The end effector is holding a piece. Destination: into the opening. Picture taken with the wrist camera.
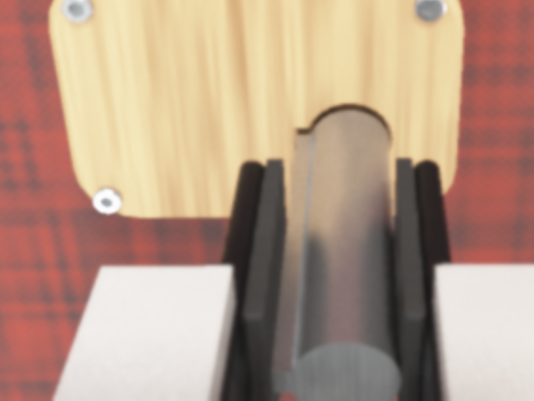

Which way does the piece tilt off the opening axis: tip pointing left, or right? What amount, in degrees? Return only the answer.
0 deg
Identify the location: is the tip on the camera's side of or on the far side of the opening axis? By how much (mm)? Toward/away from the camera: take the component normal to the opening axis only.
0.0 mm
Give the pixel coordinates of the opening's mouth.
(349, 139)
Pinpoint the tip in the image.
(349, 143)
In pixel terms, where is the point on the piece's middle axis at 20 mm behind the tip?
(348, 232)
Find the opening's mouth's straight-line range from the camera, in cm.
14.4 cm
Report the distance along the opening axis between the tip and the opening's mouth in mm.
1.1 mm
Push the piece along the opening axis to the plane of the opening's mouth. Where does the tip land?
(349, 139)
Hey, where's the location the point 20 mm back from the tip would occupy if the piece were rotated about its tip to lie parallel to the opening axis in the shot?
(347, 232)
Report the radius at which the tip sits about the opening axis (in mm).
0.0
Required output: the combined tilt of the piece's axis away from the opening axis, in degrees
0
